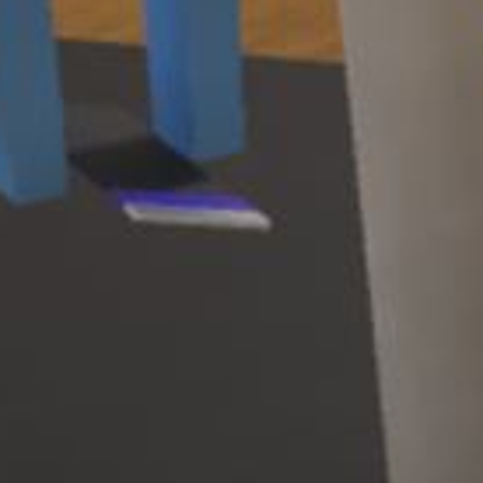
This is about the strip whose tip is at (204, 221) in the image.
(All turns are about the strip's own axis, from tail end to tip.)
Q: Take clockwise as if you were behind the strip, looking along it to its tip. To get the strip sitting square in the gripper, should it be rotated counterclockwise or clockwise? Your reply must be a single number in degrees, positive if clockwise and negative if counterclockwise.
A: 17.6
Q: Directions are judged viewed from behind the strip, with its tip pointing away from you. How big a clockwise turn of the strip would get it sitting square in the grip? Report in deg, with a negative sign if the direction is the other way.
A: 17.6
